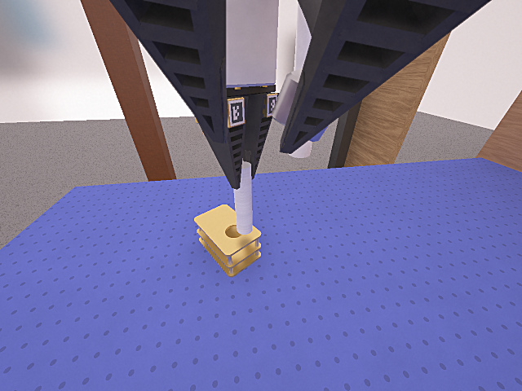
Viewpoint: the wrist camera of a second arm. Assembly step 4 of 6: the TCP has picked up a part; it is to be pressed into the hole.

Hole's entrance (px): x=234, y=231
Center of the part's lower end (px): x=244, y=229
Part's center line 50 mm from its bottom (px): x=242, y=191
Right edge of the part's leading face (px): x=252, y=228
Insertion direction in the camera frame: [0.00, 0.82, 0.58]
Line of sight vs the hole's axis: 46.0°
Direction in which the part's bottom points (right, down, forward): [0.00, 0.85, 0.53]
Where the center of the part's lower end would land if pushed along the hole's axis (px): x=245, y=236
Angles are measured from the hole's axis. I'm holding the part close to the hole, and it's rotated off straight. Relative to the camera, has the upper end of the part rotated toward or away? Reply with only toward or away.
away
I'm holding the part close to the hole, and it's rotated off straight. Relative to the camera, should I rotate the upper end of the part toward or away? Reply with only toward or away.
toward
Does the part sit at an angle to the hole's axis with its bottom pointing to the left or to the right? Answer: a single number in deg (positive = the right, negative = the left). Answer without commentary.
-0.3
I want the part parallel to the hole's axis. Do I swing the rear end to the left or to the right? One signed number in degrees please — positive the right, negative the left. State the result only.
-0.3
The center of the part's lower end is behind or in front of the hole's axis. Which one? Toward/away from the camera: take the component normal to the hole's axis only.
In front
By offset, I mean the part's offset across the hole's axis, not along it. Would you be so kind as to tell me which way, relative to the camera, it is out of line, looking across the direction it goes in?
Toward the camera
